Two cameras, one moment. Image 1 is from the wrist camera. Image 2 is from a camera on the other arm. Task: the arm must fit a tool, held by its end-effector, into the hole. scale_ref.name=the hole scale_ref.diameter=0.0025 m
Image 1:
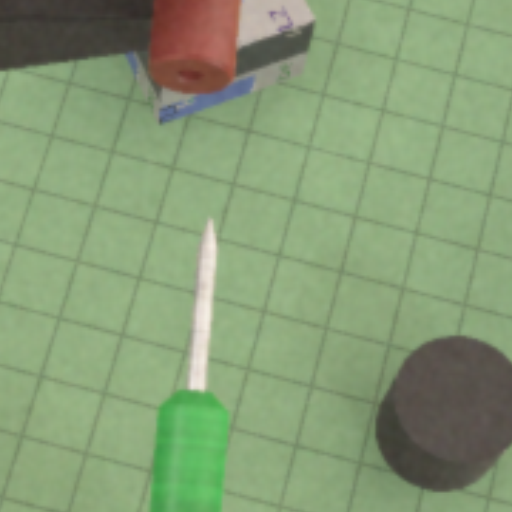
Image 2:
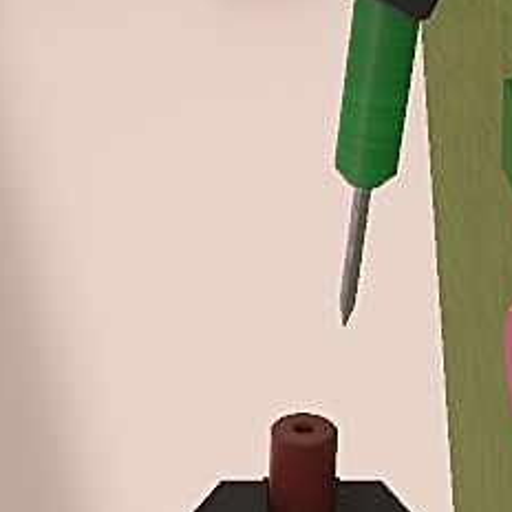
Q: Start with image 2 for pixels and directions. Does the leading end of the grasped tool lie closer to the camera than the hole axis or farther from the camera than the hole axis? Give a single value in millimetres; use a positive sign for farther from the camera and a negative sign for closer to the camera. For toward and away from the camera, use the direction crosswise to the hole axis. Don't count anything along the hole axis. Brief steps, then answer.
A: Image 2: tip at (344,326), hole at (304,427)
Image 1: tip at (209,218), hole at (190,77)
Let g be the gap along the axis, d the offset away from image 2's camera, and s the offset to the right in image 2
s ≈ 4.5 mm
In image 2 it looks 12.8 mm out along the axis: 0.87 g + 0.49 d - 0.01 s = 12.8
In image 1 it looks 3.3 mm across the axis (right is positive): 0.99 d - 0.15 s = 3.3
Solving: g = 12.5 mm, d = 4.0 mm
=> 4.0

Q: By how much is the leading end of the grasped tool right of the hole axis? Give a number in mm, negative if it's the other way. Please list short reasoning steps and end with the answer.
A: Tip at (344,326), hole at (304,427)
Gap along the axis ≈ 12.4 mm
Pushed straight in, it lands at (339,413)
Its miss has a component of 35.0 px right
Scale that way ≈ 7.75 px/mm
Offset = 35.0 / 7.75 = 4.5 mm
=> 4.5

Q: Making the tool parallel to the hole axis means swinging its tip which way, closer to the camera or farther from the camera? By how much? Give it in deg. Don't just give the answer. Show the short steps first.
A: Tip at (344,326)
30 mm back along its center line: (378,77)
If it were straight, that would be at (356,76)
The difference has a component of 1.3 px farther from the camera
At about 1.88 px/mm, that's 1.3 / 1.88 = 0.7 mm
Its tail end leans asin(0.7 / 30) = 1° that way, so its tip points closer to the camera
=> Farther, 1°

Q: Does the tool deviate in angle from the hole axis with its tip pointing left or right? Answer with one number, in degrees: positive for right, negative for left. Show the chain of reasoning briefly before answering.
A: Tip at (344,326)
30 mm back along its center line: (378,77)
If it were straight, that would be at (356,76)
The difference has a component of 21.8 px right
At about 9.05 px/mm, that's 21.8 / 9.05 = 2.4 mm
Its tail end leans asin(2.4 / 30) = 5° that way, so its tip points left
=> -5
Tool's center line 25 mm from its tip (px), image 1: (189,461)
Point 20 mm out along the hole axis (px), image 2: (308,280)
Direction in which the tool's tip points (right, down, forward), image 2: [-0.10, 0.87, 0.49]
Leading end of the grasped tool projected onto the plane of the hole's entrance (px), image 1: (220,101)
